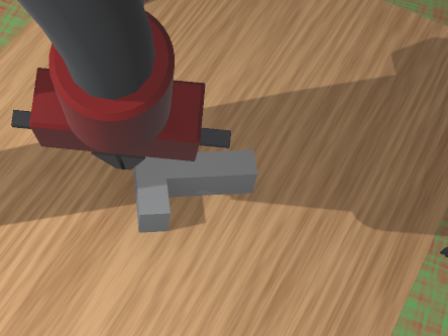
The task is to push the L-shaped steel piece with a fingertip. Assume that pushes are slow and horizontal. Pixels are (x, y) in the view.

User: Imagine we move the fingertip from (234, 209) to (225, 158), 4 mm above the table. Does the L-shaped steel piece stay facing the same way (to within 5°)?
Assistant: No
